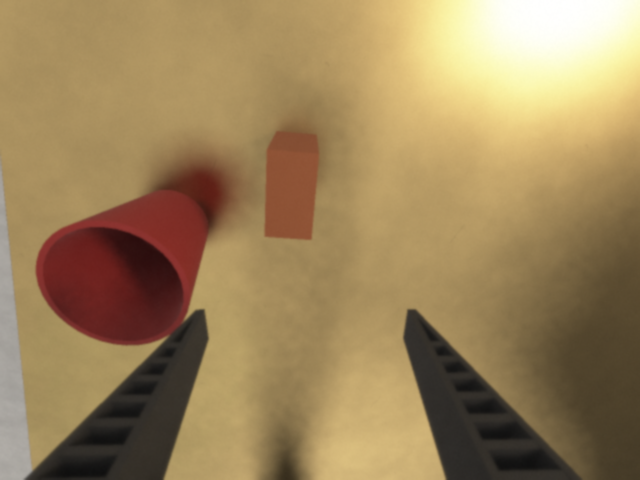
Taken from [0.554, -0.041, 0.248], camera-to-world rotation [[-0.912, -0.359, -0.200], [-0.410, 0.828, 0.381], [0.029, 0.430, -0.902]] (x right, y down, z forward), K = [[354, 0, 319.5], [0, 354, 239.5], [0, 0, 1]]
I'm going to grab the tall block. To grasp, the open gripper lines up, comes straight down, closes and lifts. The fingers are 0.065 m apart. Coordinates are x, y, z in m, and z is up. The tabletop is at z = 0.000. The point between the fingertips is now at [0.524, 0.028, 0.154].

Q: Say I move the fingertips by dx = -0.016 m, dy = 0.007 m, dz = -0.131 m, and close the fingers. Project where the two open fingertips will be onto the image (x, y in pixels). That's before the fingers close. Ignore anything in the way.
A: [277, 214] and [373, 215]

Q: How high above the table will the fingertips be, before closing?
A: 0.024 m

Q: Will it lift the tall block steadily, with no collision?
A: No

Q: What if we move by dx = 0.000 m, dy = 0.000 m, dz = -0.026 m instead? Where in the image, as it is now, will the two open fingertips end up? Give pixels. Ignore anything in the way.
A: [224, 281] and [388, 281]

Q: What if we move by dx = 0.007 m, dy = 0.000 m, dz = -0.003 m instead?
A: [189, 311] and [384, 311]

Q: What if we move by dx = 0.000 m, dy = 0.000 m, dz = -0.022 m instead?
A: [221, 287] and [391, 287]

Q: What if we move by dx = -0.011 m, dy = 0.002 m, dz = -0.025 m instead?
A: [248, 296] and [410, 296]

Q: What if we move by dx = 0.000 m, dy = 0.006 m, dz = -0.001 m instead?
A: [202, 337] and [394, 336]

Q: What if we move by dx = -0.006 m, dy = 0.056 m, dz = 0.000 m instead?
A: [180, 435] and [346, 433]

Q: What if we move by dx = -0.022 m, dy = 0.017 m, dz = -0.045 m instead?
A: [266, 304] and [403, 304]

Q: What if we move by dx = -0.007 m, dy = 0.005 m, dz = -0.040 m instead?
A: [243, 278] and [391, 279]
